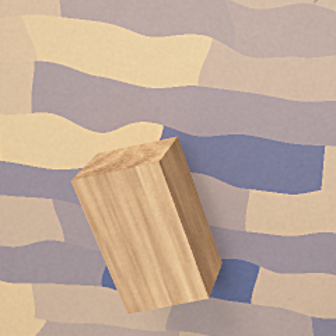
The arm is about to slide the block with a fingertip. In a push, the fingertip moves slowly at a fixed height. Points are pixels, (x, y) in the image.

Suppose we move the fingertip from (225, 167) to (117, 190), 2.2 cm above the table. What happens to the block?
It slides, and turns counterclockwise by about 45° (seen from above).

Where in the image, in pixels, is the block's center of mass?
(152, 225)

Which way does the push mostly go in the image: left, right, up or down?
left
